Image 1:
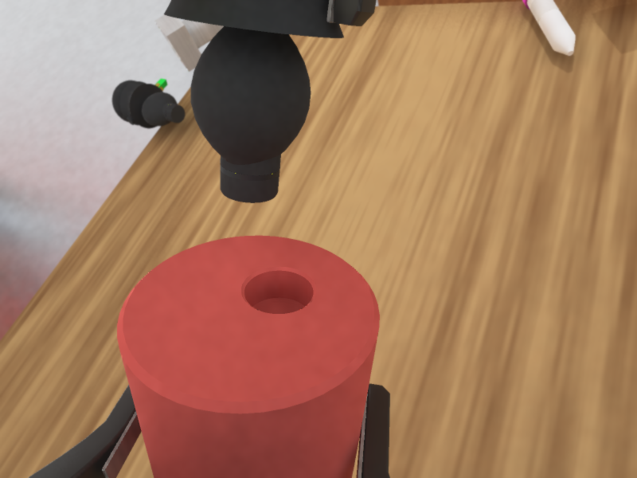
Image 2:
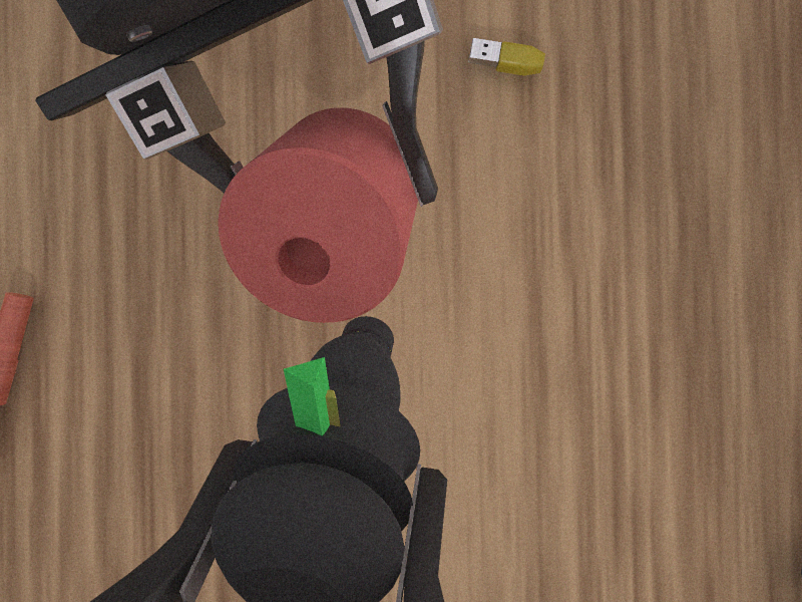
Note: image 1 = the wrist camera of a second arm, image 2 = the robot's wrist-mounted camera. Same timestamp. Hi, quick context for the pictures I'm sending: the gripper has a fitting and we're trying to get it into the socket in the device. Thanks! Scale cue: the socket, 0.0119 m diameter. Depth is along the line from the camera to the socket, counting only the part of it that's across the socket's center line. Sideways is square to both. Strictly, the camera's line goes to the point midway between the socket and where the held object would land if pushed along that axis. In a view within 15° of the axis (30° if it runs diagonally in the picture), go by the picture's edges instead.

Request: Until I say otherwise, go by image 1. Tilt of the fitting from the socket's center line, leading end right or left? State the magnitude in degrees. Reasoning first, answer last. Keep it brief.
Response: Leading end at (249, 191)
30 mm back along its center line: (257, 23)
If it were straight, that would be at (243, 22)
The difference has a component of 13.2 px right
At about 6.21 px/mm, that's 13.2 / 6.21 = 2.1 mm
Its back end leans asin(2.1 / 30) = 4° that way, so its leading end points left
Answer: Left, 4°
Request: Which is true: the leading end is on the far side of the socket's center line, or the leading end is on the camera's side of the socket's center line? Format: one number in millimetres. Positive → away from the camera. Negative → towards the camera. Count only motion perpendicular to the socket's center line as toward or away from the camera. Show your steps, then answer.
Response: Image 1: leading end at (249, 191), socket at (279, 288)
Image 2: leading end at (368, 335), socket at (303, 263)
Let g be the gap along the axis, d the offset away from image 1's camera, and s the offset to the right in image 1
s ≈ -5.2 mm
In image 1 it looks 19.1 mm out along the axis: 0.78 g + 0.62 d + 0.03 s = 19.1
In image 2 it looks 20.2 mm across the axis (right is positive): 0.93 d - 0.36 s = 20.2
Solving: g = 9.0 mm, d = 19.7 mm
Answer: 19.7
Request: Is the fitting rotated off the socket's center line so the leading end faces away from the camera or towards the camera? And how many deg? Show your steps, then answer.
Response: If it were straight, the fitting would be seen about 64° from end-on
It's seen about 67° from end-on
Its back end leans 67 - 64 = 3° away from the camera, so its leading end points towards the camera
Answer: Towards, 3°
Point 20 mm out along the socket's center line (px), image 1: (280, 181)
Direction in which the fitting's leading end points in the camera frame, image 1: [-0.12, 0.87, 0.48]
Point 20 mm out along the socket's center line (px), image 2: (275, 309)
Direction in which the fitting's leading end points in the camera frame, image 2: [0.14, -0.58, 0.81]
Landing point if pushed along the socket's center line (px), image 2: (375, 314)
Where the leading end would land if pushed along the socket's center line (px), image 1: (250, 230)
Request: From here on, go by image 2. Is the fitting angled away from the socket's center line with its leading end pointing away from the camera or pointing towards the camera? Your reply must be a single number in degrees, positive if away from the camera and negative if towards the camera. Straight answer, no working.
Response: -5
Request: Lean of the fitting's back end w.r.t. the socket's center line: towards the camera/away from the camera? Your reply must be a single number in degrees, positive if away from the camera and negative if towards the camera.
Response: 5
